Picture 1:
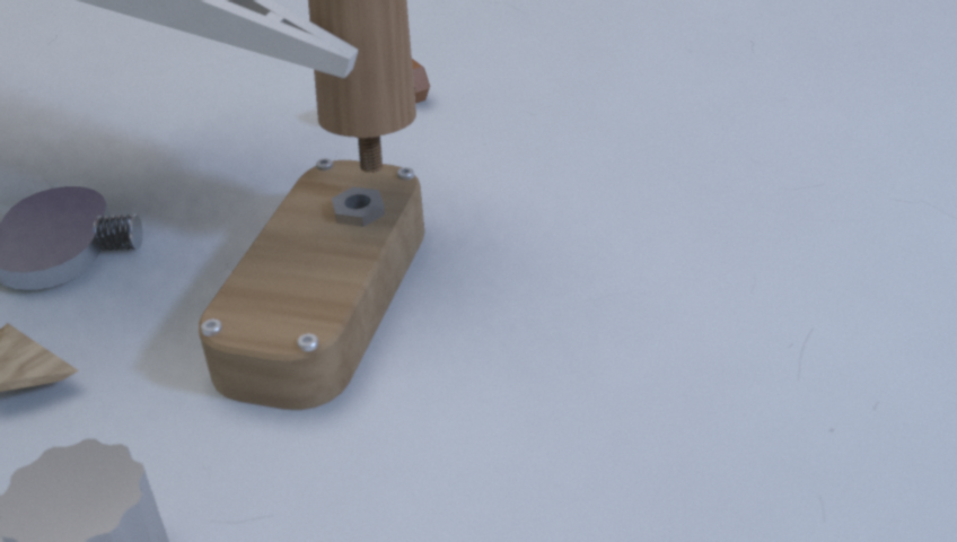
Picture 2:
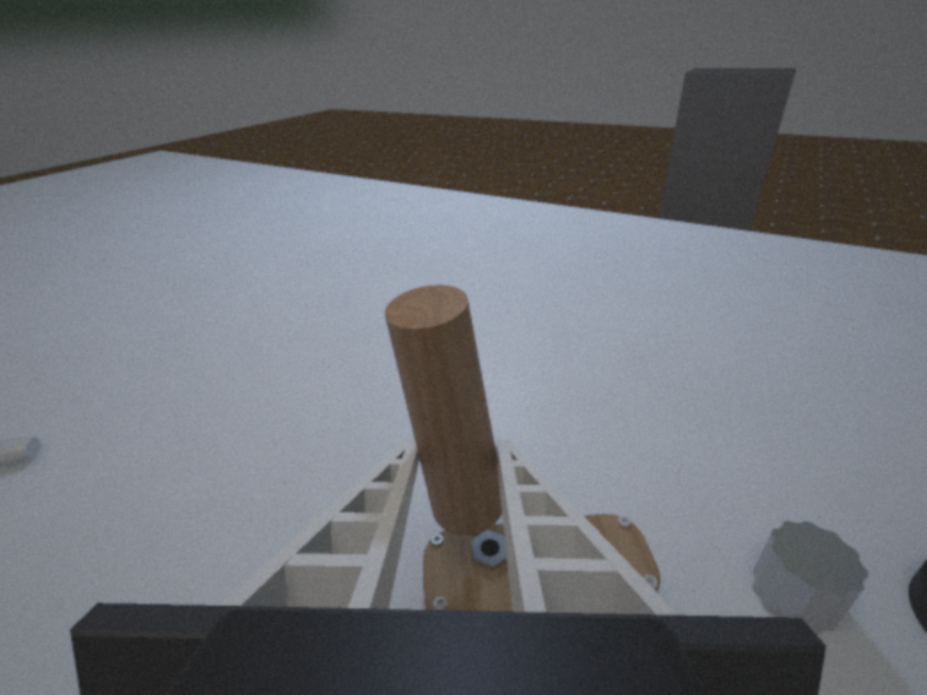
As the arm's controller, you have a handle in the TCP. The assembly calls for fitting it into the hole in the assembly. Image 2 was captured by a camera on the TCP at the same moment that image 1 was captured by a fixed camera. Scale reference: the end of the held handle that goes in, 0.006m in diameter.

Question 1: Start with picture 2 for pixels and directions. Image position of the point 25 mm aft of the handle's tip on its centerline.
(463, 481)
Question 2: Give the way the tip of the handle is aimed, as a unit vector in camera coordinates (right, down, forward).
[0.14, 0.83, 0.54]
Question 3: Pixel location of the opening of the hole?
(490, 547)
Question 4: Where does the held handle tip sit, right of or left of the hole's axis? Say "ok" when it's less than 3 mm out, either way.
Left
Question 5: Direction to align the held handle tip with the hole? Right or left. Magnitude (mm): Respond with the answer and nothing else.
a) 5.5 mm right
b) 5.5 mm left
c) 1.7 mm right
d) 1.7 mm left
a
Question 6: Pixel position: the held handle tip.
(473, 529)
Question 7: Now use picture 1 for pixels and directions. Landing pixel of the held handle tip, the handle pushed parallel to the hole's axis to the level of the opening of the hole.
(374, 191)
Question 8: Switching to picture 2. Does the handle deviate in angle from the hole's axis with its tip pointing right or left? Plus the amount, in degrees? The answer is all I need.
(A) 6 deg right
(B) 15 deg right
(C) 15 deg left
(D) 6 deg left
A
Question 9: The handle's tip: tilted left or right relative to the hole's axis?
Right
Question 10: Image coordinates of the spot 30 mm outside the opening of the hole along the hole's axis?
(489, 489)
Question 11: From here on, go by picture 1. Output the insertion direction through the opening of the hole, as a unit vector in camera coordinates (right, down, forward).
[0.04, 0.79, 0.61]
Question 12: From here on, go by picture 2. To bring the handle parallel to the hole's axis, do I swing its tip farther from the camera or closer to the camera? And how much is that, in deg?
1 deg closer
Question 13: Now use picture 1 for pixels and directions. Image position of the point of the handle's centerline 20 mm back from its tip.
(365, 94)
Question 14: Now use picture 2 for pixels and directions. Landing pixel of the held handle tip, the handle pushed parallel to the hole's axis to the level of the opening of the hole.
(474, 542)
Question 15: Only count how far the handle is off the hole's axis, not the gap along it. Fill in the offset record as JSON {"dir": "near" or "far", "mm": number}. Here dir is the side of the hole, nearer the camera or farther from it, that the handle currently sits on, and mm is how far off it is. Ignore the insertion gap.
{"dir": "far", "mm": 2.2}
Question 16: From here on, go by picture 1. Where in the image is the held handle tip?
(371, 168)
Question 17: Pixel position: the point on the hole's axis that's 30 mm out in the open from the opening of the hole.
(343, 98)
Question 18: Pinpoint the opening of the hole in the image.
(357, 201)
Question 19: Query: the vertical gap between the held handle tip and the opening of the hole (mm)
7.2
